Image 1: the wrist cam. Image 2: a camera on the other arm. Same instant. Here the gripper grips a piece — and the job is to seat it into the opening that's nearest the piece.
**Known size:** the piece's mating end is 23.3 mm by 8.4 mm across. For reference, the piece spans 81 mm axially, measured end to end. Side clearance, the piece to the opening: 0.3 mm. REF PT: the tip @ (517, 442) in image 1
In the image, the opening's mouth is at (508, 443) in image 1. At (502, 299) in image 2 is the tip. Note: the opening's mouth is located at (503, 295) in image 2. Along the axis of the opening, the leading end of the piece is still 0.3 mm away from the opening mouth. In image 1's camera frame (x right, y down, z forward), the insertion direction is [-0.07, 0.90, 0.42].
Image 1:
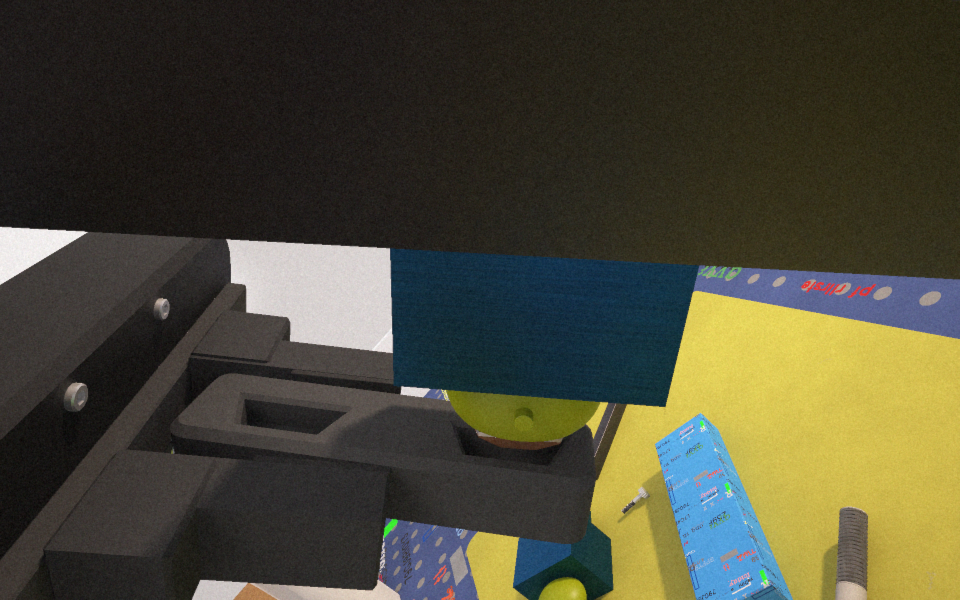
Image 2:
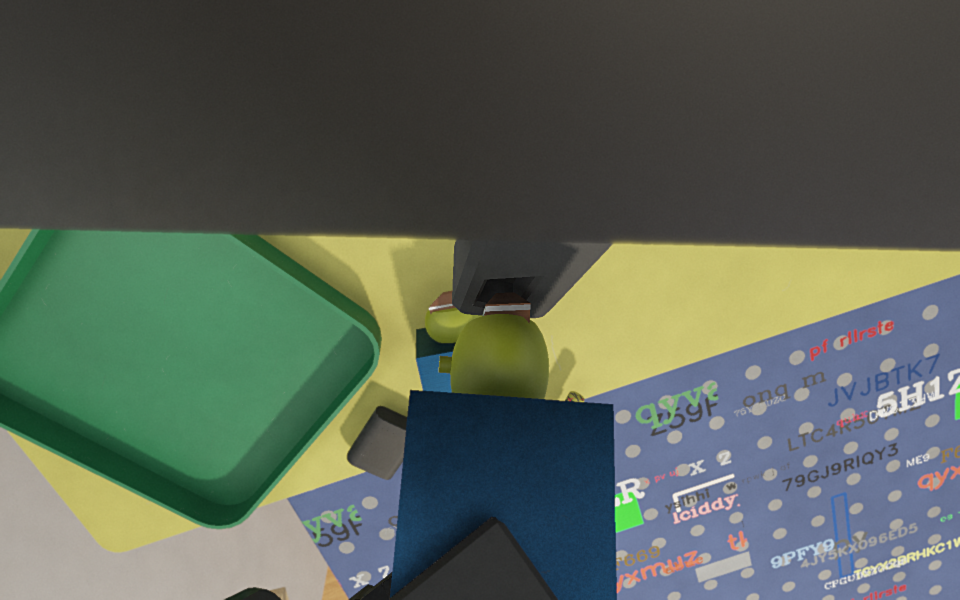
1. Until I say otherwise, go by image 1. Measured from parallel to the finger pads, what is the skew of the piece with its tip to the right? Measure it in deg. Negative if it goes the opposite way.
0.0

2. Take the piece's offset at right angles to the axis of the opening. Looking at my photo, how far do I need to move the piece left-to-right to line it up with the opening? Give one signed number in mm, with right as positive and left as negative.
-1.9 mm

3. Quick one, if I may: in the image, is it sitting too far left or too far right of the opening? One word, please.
right

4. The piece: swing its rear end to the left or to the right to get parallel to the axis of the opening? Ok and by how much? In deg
right, 0.9 degrees

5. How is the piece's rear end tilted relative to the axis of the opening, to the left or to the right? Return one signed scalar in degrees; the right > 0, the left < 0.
-0.9

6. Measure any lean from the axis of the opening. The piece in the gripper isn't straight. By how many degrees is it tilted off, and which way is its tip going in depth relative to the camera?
2.1°, tip away from the camera

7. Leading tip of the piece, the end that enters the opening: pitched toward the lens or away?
Away

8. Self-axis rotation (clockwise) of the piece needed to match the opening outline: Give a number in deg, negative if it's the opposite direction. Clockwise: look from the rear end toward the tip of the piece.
3.3

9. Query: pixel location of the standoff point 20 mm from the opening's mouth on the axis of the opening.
(517, 361)

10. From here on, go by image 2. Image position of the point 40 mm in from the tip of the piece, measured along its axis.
(493, 493)

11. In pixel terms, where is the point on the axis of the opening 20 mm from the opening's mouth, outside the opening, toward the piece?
(502, 389)

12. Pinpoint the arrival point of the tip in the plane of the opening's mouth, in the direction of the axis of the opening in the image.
(502, 298)

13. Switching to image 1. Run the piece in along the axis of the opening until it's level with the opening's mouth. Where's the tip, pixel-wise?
(517, 443)

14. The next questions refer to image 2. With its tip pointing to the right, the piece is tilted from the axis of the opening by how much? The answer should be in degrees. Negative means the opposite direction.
1.9

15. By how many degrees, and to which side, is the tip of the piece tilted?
1.9° to the right
